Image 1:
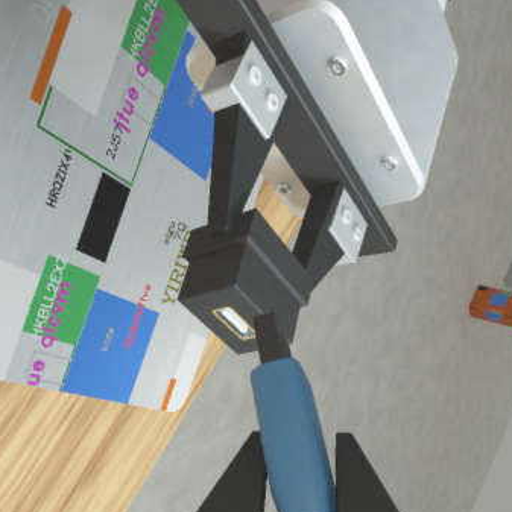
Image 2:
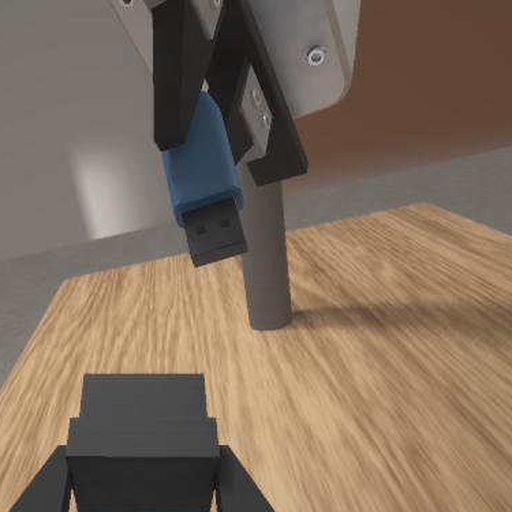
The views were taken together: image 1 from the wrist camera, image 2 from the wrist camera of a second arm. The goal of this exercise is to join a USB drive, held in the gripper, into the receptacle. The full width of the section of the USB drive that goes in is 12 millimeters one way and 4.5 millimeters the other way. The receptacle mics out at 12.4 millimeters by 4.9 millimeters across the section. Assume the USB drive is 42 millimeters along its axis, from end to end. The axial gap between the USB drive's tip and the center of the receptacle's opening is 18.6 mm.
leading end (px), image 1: (270,330)
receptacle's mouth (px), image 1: (236,323)
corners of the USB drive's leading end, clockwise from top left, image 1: (251,316), (273,310), (289,342), (268,348)
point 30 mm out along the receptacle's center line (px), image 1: (208,428)
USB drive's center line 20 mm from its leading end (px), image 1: (288,416)
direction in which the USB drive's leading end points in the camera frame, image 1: [-0.20, -0.85, 0.49]
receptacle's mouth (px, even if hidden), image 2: (144,399)
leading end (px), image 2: (219,255)
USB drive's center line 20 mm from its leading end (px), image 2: (202,182)
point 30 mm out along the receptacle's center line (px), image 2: (145,313)
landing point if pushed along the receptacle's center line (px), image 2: (227,312)
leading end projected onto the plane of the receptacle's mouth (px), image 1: (286,259)
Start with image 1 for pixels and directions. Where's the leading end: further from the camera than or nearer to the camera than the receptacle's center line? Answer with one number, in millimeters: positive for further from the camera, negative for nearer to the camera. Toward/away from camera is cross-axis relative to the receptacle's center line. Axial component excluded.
-29.5
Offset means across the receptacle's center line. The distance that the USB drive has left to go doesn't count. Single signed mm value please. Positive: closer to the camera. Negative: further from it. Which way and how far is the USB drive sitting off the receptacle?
29.5
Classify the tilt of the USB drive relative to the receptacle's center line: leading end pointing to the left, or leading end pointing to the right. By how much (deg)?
20 degrees left
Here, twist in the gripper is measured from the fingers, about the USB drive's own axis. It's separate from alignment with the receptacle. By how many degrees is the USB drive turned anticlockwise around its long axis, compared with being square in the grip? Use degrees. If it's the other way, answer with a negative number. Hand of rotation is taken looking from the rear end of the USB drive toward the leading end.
13
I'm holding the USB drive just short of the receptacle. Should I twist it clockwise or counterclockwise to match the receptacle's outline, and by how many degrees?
Counterclockwise, 17 degrees.
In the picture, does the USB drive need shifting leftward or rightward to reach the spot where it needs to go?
It needs shifting leftward.
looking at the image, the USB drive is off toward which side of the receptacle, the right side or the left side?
the right side
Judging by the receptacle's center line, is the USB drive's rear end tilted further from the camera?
no
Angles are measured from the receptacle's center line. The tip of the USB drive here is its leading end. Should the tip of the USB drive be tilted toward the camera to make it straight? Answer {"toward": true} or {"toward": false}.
{"toward": true}
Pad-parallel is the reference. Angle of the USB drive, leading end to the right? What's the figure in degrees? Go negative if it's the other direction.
-13
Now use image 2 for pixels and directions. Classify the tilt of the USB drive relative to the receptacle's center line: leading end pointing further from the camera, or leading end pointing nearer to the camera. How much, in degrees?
19 degrees further
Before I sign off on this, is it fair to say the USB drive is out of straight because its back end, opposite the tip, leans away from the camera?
No
